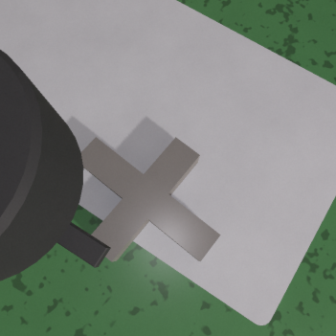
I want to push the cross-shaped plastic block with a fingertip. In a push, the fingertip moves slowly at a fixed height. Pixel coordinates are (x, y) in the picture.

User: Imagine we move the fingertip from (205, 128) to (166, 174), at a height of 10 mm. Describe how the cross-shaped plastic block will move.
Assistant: It slides along with almost no turn.
